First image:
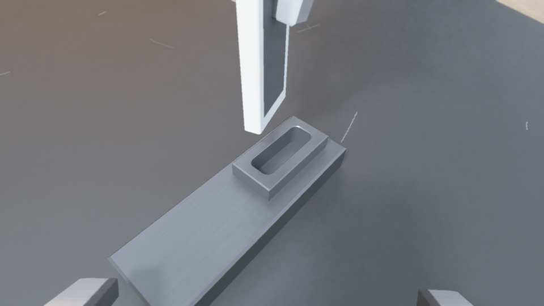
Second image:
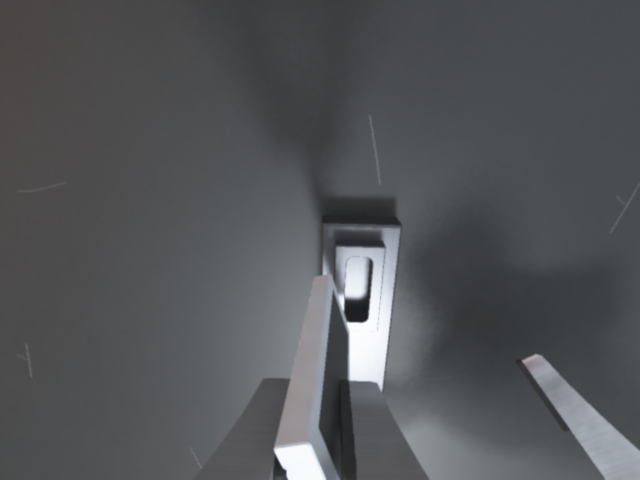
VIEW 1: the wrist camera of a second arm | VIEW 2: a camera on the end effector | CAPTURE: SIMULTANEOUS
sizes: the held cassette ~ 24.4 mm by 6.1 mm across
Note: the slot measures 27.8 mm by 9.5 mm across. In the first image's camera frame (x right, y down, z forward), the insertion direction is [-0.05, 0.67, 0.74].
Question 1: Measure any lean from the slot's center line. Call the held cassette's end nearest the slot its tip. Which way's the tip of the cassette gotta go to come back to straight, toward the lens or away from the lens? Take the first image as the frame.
Away

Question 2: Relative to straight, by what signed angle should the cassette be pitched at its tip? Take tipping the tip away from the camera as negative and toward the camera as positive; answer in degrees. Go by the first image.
-2°

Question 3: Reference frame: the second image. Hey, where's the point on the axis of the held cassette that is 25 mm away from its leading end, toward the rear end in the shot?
(327,356)

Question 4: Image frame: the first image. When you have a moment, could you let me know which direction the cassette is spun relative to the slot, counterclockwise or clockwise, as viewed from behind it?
Counterclockwise

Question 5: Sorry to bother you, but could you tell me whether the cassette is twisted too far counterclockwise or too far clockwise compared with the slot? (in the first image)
Counterclockwise

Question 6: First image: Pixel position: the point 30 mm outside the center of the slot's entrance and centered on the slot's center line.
(289,82)

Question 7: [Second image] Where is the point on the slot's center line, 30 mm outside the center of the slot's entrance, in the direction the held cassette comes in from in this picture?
(365,343)

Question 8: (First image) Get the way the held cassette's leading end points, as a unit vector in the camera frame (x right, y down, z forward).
[-0.01, 0.70, 0.72]

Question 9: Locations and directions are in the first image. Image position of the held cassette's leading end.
(266,112)

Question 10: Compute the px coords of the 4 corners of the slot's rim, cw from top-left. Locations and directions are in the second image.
(346,257), (373,257), (367,322), (343,322)

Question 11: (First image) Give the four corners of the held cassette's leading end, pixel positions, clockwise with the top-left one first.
(271,92), (285,96), (260,135), (243,130)

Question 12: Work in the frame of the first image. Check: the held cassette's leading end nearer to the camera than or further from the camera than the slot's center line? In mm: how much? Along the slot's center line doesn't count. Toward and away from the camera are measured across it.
6.3 mm further

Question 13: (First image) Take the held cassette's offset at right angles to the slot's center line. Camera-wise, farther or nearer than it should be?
Farther

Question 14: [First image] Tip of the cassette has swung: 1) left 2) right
2

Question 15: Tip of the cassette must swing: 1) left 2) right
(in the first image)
1

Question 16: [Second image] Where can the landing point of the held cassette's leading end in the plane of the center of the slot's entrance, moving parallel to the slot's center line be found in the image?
(332,289)

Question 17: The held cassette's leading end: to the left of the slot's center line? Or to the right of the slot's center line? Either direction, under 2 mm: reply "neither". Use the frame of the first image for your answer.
left

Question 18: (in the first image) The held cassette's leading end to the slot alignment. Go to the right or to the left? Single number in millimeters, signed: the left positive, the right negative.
-7.1

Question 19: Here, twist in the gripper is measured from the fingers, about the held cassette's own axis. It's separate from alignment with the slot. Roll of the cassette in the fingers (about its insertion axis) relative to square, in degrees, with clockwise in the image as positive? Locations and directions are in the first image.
-18°

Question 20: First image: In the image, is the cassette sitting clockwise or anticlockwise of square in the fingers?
anticlockwise

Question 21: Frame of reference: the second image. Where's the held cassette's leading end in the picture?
(332,306)

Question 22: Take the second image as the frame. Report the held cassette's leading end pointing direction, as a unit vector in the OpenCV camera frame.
[0.07, -0.35, 0.93]

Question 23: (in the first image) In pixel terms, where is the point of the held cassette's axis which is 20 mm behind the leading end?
(266,62)

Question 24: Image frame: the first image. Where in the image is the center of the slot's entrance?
(282,148)

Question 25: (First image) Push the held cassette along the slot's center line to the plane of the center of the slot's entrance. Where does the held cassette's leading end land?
(265,135)

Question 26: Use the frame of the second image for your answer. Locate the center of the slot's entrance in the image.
(357,291)

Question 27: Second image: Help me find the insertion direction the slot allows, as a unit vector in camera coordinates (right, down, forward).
[0.02, -0.36, 0.93]

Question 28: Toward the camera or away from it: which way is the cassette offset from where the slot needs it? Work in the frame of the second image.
Toward

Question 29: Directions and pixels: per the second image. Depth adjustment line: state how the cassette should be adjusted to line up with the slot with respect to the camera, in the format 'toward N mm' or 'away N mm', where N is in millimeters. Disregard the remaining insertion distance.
away 1.7 mm
